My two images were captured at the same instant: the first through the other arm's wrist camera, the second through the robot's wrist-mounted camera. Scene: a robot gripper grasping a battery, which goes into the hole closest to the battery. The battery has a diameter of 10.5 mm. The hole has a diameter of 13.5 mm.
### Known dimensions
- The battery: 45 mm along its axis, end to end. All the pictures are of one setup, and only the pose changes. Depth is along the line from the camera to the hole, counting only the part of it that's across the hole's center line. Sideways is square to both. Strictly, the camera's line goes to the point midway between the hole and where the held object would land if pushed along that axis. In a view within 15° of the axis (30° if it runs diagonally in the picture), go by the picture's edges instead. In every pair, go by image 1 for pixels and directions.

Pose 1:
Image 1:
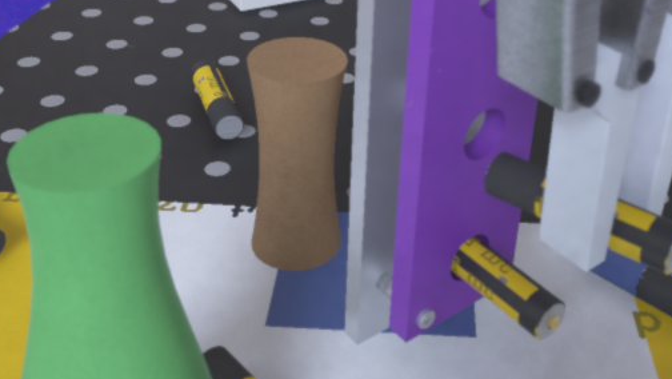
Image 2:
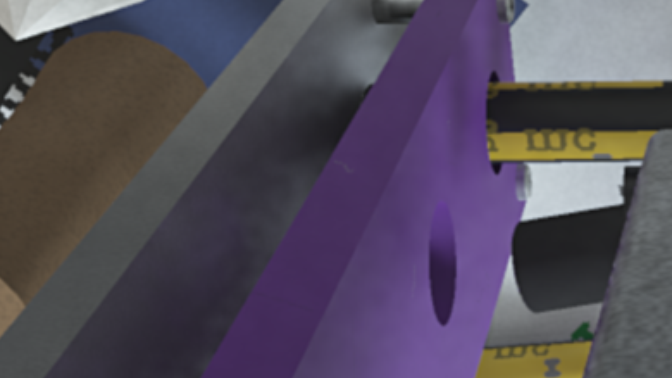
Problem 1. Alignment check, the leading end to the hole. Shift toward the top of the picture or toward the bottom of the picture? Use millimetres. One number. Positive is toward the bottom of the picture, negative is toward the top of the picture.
-6.0
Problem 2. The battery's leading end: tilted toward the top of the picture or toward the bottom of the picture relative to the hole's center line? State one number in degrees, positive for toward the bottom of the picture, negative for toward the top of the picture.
9
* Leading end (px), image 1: (496, 172)

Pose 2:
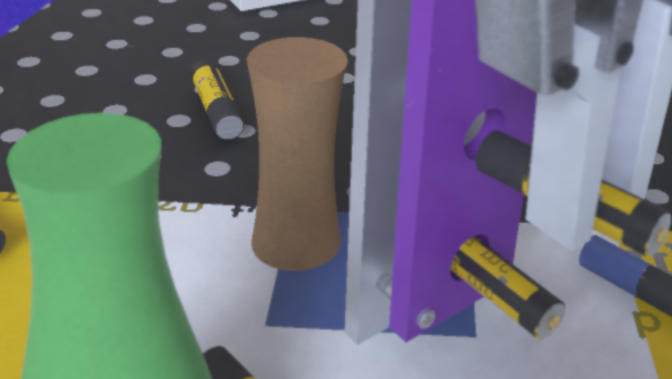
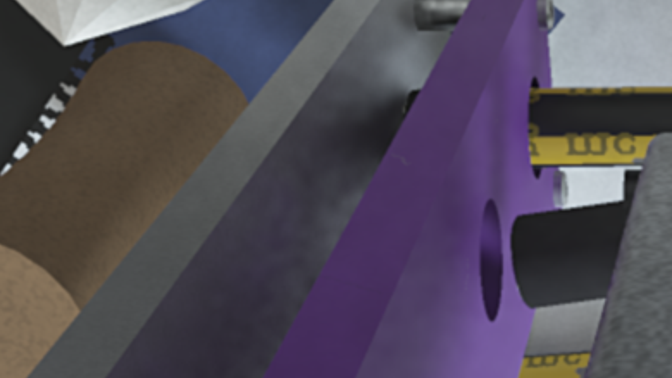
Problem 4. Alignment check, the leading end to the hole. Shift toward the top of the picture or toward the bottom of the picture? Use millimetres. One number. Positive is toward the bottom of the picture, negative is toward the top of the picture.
-2.7
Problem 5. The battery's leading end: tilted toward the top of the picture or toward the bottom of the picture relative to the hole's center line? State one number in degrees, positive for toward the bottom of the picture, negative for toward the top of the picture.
6
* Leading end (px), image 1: (488, 150)

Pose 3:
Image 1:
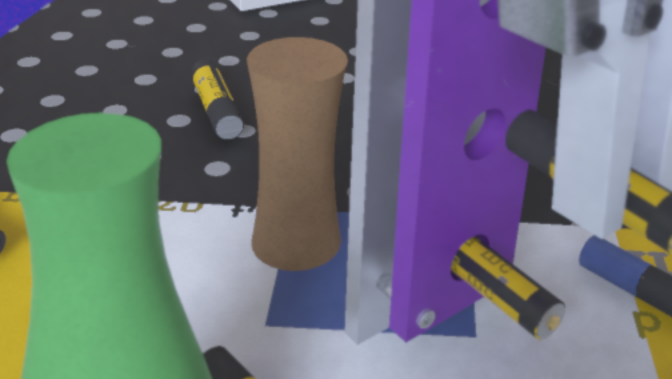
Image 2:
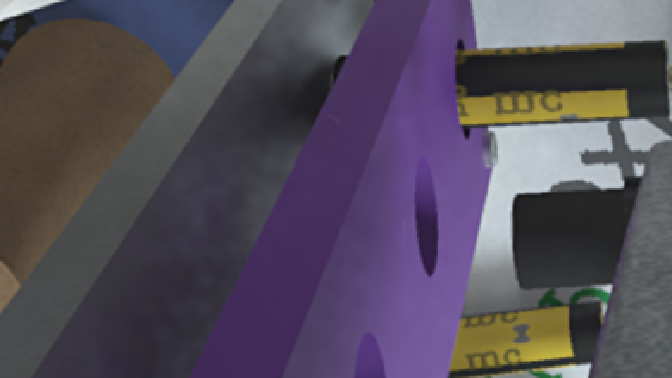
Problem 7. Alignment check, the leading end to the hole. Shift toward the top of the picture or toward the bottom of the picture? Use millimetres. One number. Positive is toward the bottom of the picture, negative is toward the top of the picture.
5.2
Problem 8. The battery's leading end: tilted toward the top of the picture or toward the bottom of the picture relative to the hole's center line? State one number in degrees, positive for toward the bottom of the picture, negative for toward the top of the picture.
0
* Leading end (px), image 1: (520, 130)

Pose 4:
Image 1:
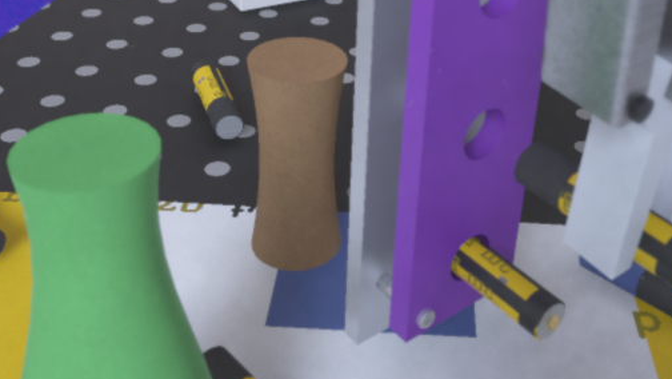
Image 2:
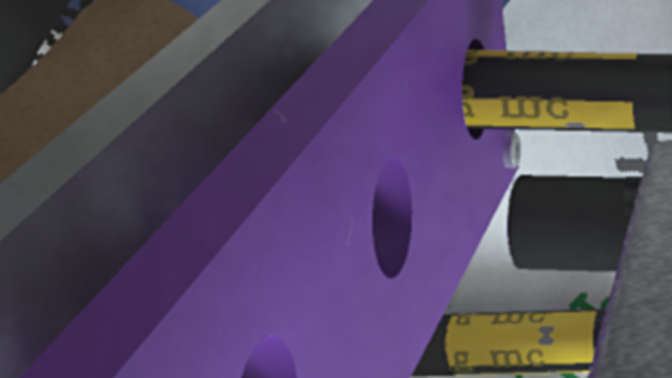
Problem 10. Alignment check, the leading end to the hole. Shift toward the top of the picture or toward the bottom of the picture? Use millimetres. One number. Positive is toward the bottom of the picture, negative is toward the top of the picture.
0.2
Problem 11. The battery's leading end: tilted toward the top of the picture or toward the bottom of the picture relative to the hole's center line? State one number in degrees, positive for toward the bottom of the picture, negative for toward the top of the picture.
0
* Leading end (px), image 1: (529, 161)
